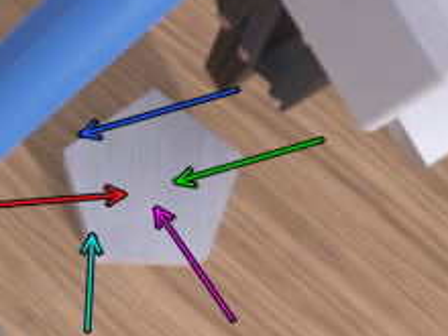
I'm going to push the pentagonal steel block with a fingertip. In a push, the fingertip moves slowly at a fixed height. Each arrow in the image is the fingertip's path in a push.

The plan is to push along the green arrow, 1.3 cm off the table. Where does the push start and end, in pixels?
From (321, 139) to (176, 181)

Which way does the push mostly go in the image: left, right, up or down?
left

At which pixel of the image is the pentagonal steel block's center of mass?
(147, 189)

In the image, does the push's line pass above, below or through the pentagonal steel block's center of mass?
Through it

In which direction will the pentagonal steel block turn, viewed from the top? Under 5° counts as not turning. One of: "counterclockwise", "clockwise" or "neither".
neither
